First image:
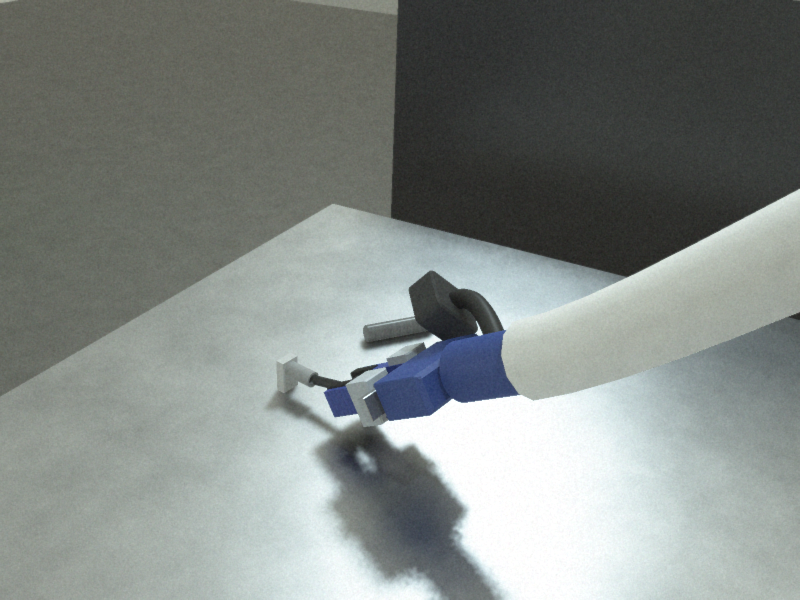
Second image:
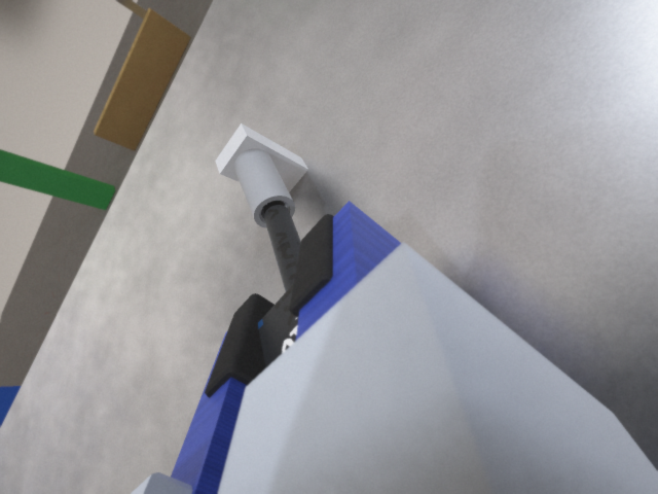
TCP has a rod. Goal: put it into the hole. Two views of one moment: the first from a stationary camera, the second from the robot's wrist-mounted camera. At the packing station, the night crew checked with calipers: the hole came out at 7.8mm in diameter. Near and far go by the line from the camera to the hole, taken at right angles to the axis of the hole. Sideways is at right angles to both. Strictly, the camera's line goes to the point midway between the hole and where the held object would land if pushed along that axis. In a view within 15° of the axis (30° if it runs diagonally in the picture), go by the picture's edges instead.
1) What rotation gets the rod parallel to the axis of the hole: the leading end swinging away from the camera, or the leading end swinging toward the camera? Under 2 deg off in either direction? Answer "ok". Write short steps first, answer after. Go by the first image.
Leading end at (315, 380)
10 mm back along its center line: (325, 382)
If it were straight, that would be at (325, 385)
The difference has a component of 0.6 px toward the camera
At about 0.75 px/mm, that's 0.6 / 0.75 = 0.8 mm
Its back end leans asin(0.8 / 10) = 5° that way, so its leading end points away from the camera
Answer: Toward

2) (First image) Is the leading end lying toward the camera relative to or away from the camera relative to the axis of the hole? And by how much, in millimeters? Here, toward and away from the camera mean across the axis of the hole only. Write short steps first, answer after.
The first image: leading end at (315, 380), hole at (313, 379)
The second image: leading end at (277, 216), hole at (274, 212)
Let g be the gap along the axis, d the offset away from the first image's camera, and s the offset downward in the first image
s ≈ -0.7 mm
In the first image it looks 1.9 mm out along the axis: 0.82 g + 0.57 d = 1.9
In the second image it looks 0.2 mm across the axis (right is positive): 0.99 d - 0.13 s = 0.2
Solving: g = 2.2 mm, d = 0.1 mm
Answer: Away, 0.1 mm

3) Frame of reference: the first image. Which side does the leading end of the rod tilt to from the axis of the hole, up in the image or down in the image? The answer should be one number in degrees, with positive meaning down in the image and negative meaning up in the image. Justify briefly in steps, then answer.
Leading end at (315, 380)
10 mm back along its center line: (325, 382)
If it were straight, that would be at (325, 385)
The difference has a component of 2.3 px up in the image
At about 1.34 px/mm, that's 2.3 / 1.34 = 1.7 mm
Its back end leans asin(1.7 / 10) = 10° that way, so its leading end points down in the image
Answer: 10
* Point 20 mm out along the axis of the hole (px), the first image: (332, 389)
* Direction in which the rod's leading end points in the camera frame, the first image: [-0.81, -0.13, 0.57]
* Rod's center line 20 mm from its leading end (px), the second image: (292, 262)
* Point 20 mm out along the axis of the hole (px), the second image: (298, 263)
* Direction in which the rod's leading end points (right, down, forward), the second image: [-0.30, -0.63, 0.72]
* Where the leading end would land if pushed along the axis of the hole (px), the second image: (274, 210)
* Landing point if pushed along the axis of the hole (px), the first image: (313, 379)
